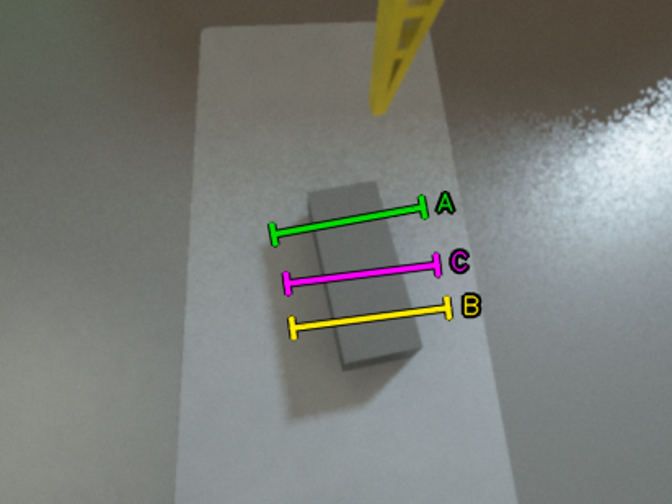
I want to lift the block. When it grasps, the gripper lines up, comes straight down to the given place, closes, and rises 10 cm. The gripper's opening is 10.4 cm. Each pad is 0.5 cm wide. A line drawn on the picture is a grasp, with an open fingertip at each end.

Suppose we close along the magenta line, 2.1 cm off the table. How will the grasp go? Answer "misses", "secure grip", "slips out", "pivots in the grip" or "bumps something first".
secure grip
